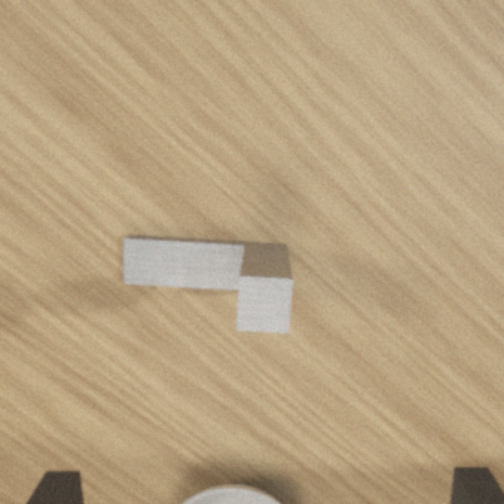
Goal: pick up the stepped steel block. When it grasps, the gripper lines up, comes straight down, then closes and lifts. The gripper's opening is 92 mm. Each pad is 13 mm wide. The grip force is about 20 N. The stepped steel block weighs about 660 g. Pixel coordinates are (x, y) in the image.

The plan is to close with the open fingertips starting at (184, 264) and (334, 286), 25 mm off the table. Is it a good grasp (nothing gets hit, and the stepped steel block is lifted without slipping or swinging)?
Yes
